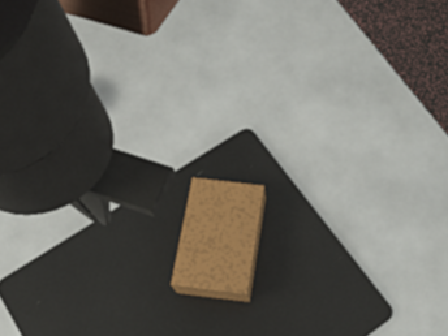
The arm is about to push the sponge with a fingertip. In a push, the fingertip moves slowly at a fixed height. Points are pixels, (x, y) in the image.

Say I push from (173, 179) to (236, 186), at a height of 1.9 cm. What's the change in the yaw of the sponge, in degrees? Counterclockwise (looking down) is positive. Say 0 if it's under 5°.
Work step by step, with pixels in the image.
In the image, it goes mostly right.
The center of mass is at (220, 239).
The push's line passes above the center of mass.
Pushing right, above the center of mass, turns it clockwise.
Answer: -32
